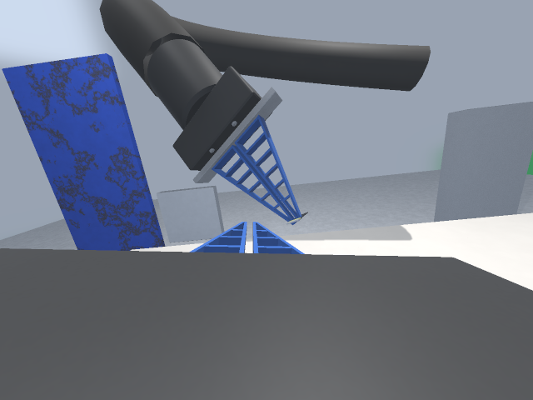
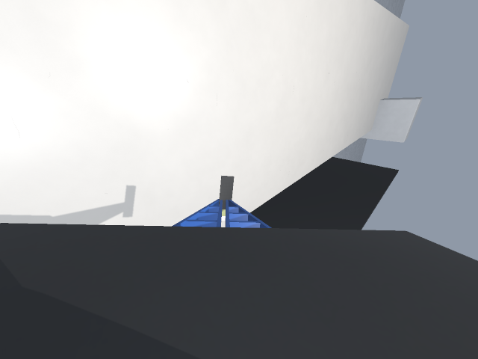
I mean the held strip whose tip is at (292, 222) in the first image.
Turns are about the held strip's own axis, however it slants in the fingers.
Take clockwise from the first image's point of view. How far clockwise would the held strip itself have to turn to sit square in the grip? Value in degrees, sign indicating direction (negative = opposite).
-17
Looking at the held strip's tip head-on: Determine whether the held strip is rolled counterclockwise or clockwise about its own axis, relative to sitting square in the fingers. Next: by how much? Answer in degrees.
Clockwise, 17 deg
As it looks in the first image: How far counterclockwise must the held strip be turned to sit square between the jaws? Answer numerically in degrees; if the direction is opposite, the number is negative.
17
